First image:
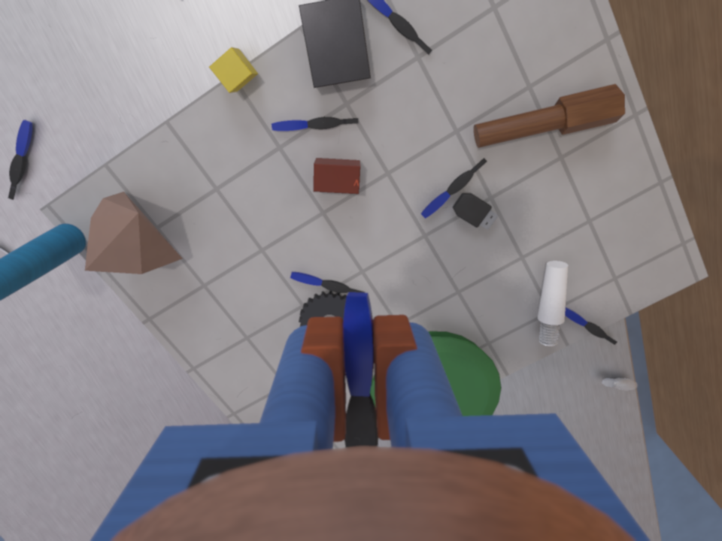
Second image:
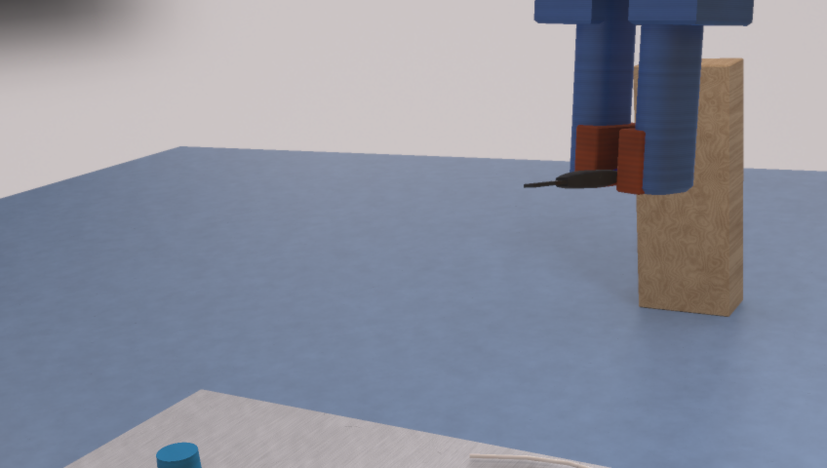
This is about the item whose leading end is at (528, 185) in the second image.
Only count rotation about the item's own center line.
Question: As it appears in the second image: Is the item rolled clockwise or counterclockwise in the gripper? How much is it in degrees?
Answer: 7.9 deg counterclockwise
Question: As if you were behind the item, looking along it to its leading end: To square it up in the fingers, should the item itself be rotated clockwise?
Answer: no
